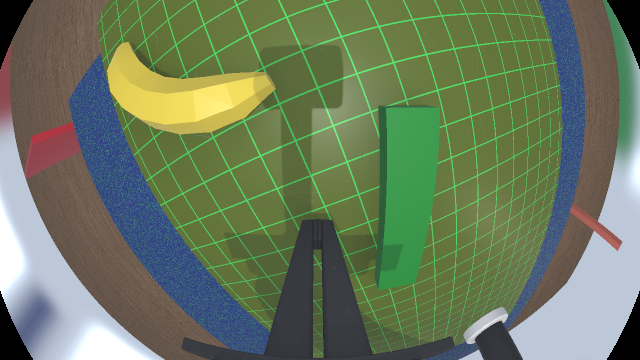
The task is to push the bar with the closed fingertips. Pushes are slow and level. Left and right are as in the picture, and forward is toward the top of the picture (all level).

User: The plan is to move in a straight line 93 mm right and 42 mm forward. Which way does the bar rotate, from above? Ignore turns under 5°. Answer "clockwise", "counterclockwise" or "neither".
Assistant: clockwise
